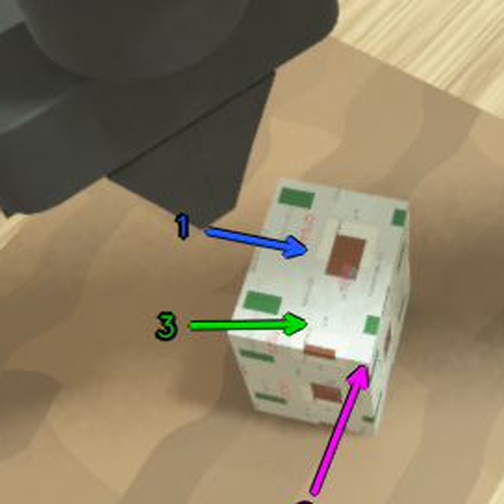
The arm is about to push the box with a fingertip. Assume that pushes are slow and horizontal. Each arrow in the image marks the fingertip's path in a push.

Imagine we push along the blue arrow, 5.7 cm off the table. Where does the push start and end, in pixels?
From (208, 231) to (302, 249)

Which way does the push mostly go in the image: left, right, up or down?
right

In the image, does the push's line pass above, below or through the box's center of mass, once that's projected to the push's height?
Above it

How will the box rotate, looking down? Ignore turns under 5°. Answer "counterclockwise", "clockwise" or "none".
clockwise
